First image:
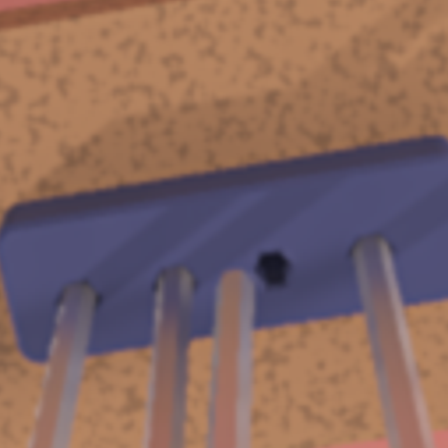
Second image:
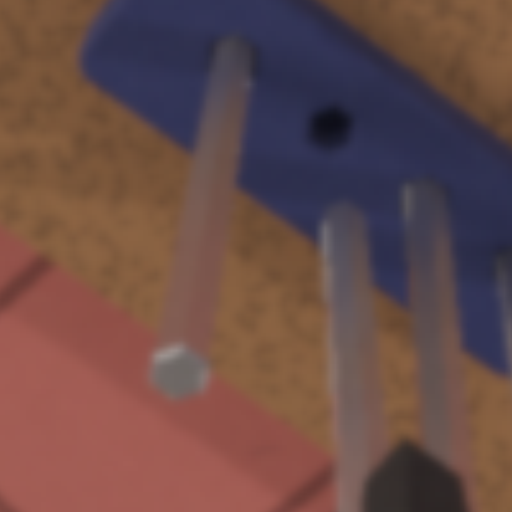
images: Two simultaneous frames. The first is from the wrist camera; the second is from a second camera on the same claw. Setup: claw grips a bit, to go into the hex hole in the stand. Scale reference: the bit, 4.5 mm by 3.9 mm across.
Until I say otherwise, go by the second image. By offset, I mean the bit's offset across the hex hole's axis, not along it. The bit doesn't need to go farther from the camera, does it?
No, it doesn't.
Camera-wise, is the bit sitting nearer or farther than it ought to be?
farther
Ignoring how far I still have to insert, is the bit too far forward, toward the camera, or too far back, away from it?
It's too far back.
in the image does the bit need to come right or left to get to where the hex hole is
left
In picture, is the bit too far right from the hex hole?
Yes
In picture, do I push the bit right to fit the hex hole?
No
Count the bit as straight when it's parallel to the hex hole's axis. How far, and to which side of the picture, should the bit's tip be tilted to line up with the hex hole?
2° to the right
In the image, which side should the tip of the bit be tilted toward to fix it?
Right
